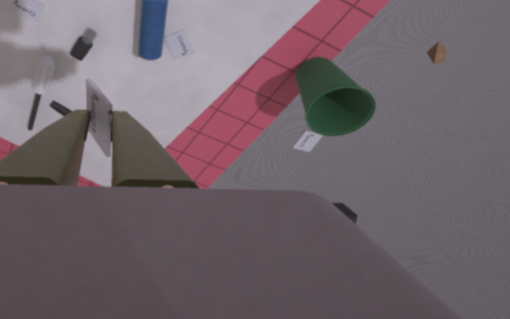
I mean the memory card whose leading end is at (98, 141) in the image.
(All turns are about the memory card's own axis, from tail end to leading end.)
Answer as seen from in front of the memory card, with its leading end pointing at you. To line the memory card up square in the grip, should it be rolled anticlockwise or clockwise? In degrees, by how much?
anticlockwise, 28 degrees

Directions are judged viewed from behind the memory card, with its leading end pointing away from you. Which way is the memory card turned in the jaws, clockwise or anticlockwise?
anticlockwise

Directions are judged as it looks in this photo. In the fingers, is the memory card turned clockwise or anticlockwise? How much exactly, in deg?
anticlockwise, 28 degrees
